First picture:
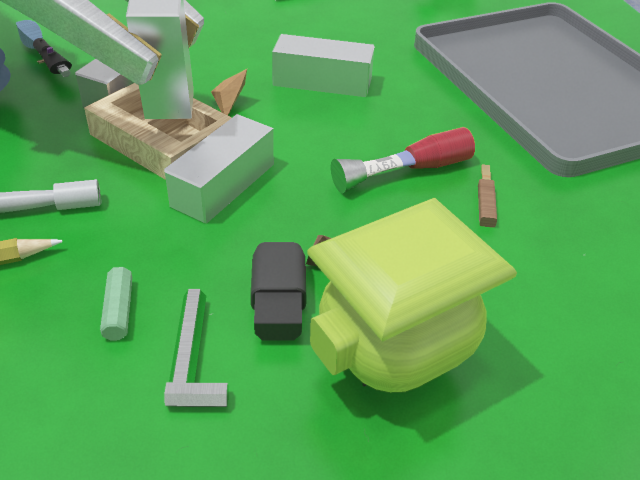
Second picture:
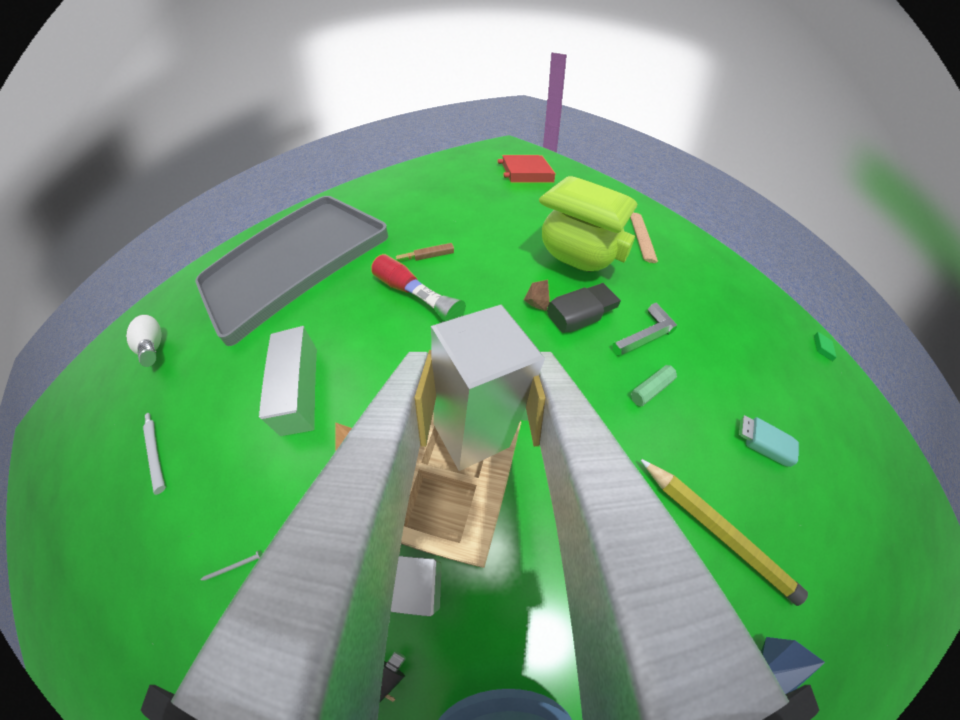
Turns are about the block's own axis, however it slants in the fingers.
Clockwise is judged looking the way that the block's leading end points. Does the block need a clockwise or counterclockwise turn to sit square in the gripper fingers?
Clockwise
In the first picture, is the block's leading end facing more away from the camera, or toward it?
Away
